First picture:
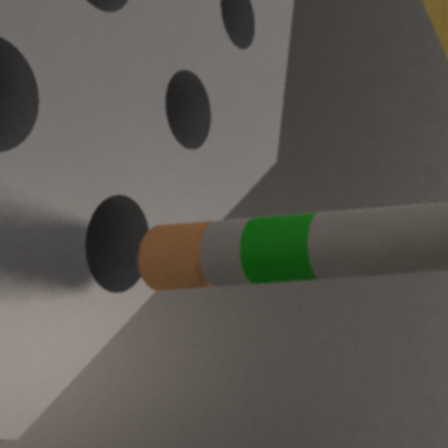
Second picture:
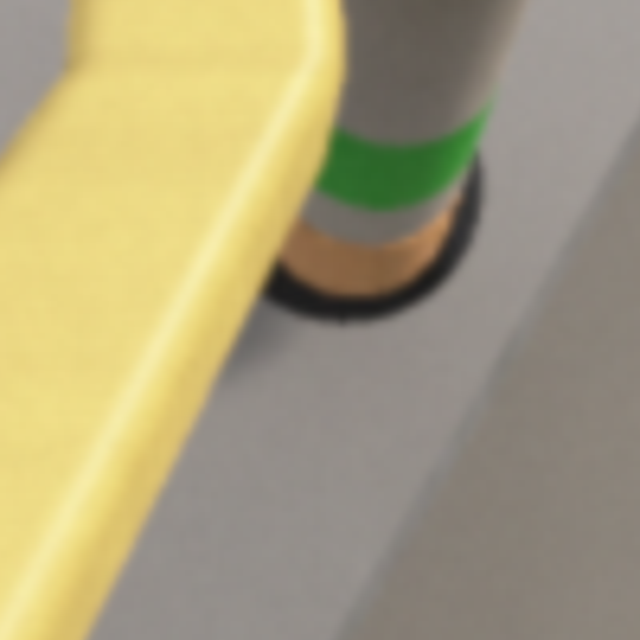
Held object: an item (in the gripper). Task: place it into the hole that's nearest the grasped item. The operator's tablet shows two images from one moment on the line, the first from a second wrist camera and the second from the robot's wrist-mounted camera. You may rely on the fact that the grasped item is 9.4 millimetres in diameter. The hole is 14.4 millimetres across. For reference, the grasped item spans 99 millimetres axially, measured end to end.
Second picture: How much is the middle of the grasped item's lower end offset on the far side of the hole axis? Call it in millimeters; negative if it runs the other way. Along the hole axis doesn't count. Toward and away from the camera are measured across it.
-3
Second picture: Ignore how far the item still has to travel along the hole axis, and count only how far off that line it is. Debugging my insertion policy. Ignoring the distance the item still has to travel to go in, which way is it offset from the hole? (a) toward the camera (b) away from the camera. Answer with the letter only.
a
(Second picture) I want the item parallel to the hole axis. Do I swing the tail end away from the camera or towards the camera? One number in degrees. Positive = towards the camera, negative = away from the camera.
0.0
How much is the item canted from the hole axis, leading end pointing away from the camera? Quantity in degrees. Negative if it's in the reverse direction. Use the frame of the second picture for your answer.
0.0
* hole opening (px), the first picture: (119, 243)
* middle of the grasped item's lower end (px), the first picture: (153, 258)
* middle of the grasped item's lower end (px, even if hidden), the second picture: (350, 199)
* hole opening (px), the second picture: (339, 176)
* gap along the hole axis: 6 mm
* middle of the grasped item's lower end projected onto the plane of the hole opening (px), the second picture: (341, 233)
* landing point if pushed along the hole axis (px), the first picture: (113, 260)
